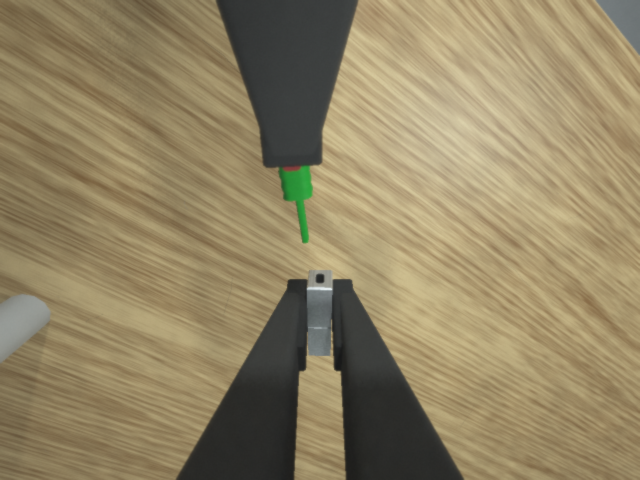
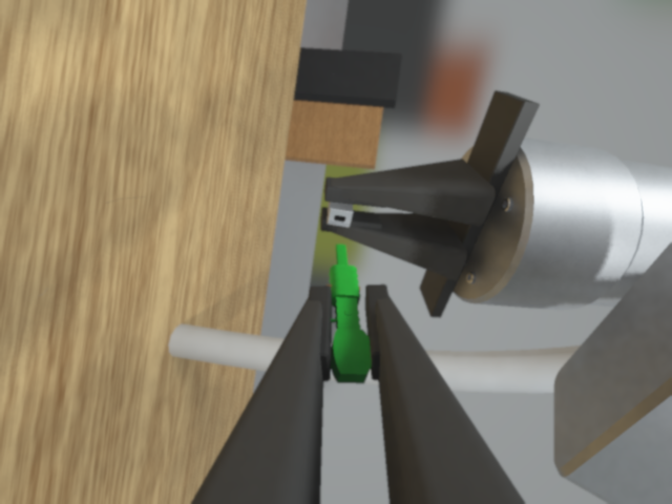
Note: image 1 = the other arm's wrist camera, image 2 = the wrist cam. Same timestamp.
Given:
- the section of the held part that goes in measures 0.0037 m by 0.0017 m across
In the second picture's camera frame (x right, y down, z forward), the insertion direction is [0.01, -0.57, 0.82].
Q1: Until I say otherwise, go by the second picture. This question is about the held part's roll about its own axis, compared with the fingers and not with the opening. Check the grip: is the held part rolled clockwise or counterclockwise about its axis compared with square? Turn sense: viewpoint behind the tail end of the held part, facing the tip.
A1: clockwise

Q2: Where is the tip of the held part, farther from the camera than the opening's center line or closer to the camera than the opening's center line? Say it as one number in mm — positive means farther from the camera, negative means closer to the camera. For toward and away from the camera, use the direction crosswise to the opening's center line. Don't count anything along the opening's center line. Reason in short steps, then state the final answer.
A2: The second picture: tip at (340, 245), opening at (339, 218)
The first picture: tip at (305, 239), opening at (320, 278)
Let g be the gap along the axis, d the offset away from the second picture's camera, and s the offset to the right in the second picture
s ≈ 0.3 mm
In the second picture it looks 9.8 mm out along the axis: 0.48 g + 0.88 d = 9.8
In the first picture it looks 10.1 mm out along the axis: 0.8 g - 0.09 d - 0.6 s = 10.1
Solving: g = 13.3 mm, d = 3.9 mm
Answer: 3.9

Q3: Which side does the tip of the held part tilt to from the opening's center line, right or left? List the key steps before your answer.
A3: Tip at (340, 245)
50 mm back along its center line: (352, 378)
If it were straight, that would be at (341, 364)
The difference has a component of 11.8 px right
At about 4.21 px/mm, that's 11.8 / 4.21 = 2.8 mm
Its tail end leans asin(2.8 / 50) = 3° that way, so its tip points left
Answer: left

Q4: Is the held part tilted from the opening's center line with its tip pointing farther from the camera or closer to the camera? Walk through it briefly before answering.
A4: Tip at (340, 245)
50 mm back along its center line: (352, 378)
If it were straight, that would be at (341, 364)
The difference has a component of 14.8 px farther from the camera
At about 2.59 px/mm, that's 14.8 / 2.59 = 5.7 mm
Its tail end leans asin(5.7 / 50) = 7° that way, so its tip points closer to the camera
Answer: closer
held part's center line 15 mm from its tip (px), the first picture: (297, 186)
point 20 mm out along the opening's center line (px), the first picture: (320, 214)
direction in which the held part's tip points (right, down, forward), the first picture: [0.10, 0.82, 0.56]
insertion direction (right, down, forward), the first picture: [0.00, 0.87, 0.50]
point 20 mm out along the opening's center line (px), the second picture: (339, 247)
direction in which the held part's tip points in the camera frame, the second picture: [-0.05, -0.66, 0.75]
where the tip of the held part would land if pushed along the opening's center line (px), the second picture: (340, 227)
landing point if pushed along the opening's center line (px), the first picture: (306, 280)
